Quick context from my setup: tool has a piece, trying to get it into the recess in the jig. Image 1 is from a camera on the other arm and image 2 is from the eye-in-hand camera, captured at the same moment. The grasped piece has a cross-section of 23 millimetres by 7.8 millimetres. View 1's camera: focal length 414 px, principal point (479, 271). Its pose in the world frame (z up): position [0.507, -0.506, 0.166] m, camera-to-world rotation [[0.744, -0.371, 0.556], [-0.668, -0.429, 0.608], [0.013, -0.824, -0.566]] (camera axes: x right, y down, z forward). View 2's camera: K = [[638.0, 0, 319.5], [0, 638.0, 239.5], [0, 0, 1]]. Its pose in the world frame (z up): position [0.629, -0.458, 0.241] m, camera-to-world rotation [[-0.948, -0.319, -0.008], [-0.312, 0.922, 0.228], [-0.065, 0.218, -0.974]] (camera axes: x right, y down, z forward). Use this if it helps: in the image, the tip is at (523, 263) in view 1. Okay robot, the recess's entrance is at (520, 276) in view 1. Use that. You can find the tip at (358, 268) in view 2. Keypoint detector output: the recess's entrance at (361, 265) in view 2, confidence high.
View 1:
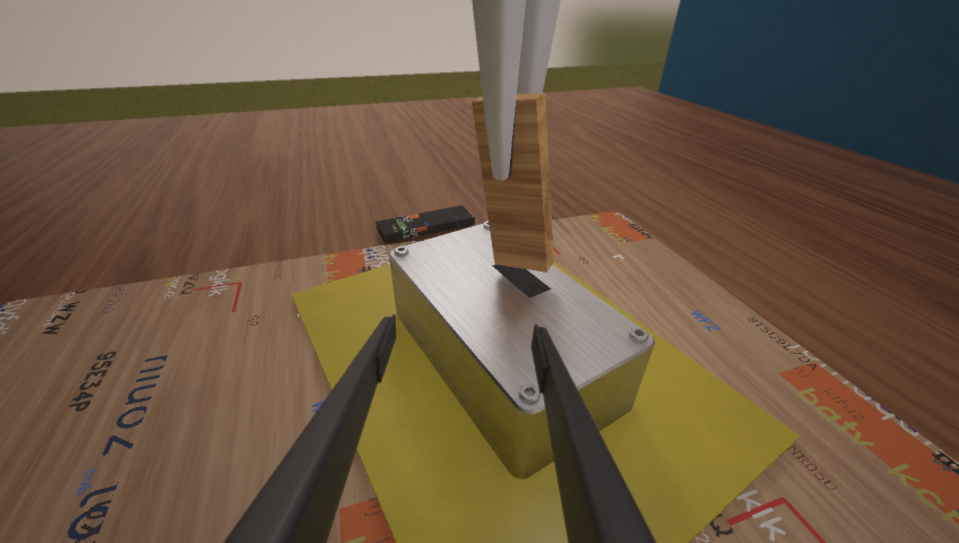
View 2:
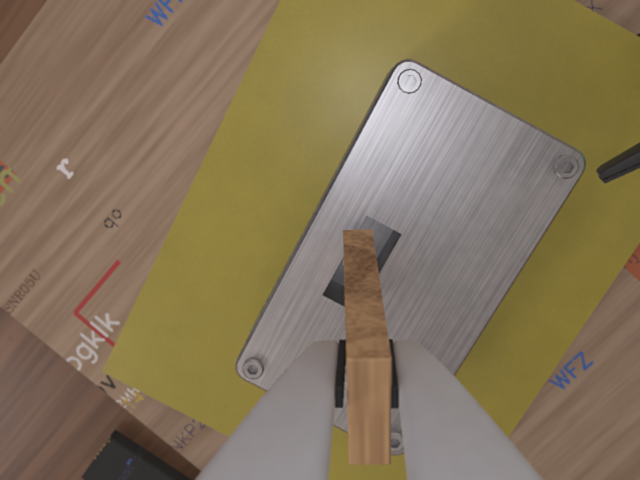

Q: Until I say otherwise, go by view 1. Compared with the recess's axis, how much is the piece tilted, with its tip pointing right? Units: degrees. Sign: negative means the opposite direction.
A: +9.0
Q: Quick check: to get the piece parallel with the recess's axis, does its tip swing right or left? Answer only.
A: left
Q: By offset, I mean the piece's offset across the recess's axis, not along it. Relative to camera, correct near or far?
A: Near
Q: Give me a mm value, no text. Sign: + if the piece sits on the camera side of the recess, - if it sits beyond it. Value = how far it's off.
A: -0.6
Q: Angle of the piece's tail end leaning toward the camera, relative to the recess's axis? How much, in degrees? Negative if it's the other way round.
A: -1.2
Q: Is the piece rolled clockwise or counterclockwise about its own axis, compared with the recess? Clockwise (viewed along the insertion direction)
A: counterclockwise
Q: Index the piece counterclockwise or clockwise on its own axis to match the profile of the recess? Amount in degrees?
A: clockwise, 29.4 degrees
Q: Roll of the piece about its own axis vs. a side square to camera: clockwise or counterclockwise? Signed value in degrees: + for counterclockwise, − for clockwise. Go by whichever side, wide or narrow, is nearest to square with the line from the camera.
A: -26.1
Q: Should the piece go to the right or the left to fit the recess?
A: It should go to the left.
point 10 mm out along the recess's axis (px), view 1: (522, 256)
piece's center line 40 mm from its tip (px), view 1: (514, 168)
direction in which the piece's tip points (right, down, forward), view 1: [0.14, 0.84, 0.53]
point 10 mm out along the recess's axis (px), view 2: (361, 274)
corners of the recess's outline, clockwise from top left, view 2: (366, 215), (402, 234), (356, 313), (322, 295)
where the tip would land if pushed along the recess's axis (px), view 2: (358, 262)
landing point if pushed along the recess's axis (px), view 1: (522, 276)
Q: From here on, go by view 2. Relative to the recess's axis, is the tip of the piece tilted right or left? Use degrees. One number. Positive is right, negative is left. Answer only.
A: -2.3
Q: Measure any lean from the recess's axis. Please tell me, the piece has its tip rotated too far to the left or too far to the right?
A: Too far to the left.
